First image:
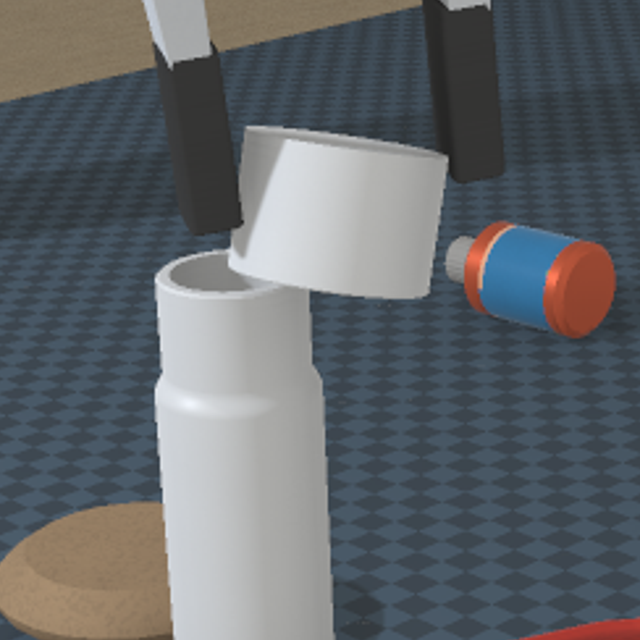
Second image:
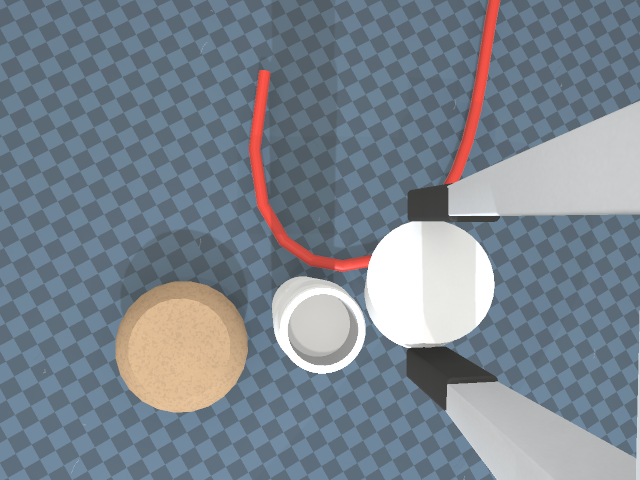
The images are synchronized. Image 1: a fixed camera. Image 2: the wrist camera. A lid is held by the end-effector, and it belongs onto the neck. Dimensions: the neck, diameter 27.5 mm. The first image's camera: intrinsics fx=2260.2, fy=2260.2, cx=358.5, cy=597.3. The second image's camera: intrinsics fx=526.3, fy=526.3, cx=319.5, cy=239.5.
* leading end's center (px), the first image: [327, 279]
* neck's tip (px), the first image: [231, 271]
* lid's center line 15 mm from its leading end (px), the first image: [340, 190]
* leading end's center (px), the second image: [419, 294]
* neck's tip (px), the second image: [323, 329]
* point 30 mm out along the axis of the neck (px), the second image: [335, 343]
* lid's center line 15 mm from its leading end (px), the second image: [426, 285]
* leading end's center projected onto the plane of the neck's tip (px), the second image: [413, 293]
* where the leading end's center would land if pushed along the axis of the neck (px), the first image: [329, 316]

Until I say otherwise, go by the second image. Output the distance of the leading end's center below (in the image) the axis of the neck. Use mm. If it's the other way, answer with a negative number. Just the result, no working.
-11

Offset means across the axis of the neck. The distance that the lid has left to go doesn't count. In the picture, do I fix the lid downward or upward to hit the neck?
Fix it downward in the picture.

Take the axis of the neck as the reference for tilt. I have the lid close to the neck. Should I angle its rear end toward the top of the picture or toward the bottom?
Bottom

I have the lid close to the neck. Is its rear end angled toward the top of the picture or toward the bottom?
Top

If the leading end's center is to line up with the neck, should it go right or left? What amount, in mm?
29 mm left

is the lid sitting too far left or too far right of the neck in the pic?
too far right

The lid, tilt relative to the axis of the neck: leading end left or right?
right
